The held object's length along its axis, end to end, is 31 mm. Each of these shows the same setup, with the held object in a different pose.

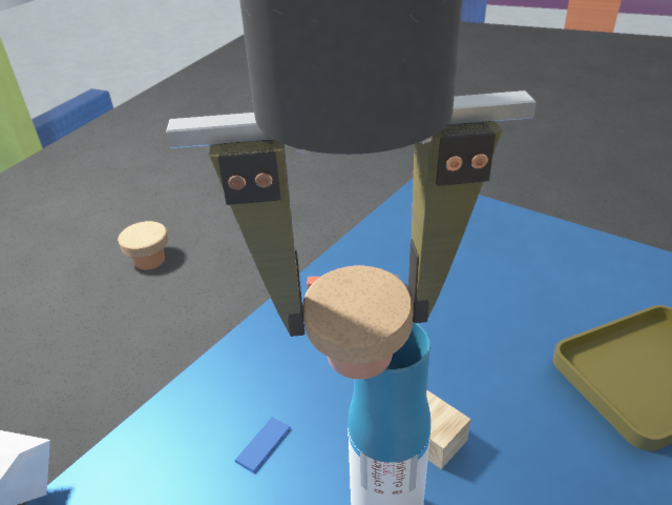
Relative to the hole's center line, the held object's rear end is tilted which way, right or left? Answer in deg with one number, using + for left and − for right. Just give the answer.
1
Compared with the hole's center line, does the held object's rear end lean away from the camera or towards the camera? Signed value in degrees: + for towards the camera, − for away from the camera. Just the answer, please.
5
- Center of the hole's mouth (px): (391, 341)

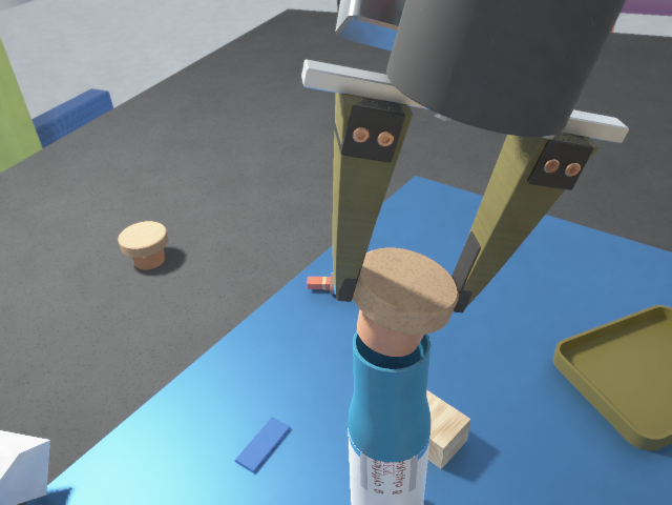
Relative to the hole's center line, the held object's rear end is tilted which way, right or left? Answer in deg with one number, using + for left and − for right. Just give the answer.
-15
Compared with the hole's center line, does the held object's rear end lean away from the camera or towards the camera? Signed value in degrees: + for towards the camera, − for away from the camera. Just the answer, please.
-3
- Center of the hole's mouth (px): (391, 341)

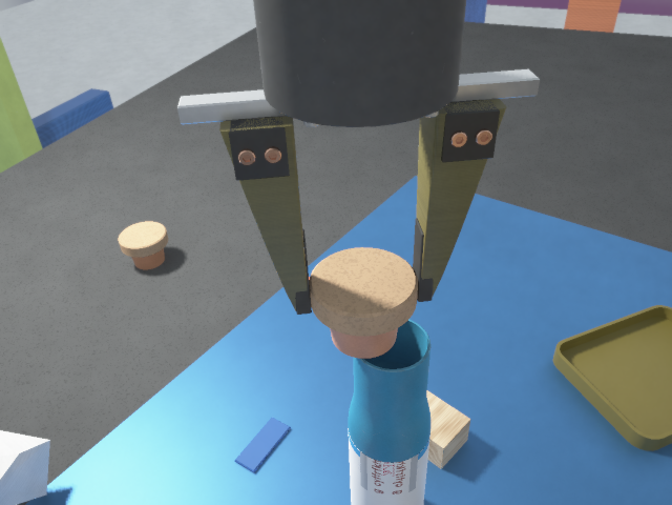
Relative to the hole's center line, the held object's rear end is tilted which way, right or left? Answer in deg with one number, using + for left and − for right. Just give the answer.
0
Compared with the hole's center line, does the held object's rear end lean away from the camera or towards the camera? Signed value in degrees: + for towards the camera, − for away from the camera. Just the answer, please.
0
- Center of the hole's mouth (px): (391, 341)
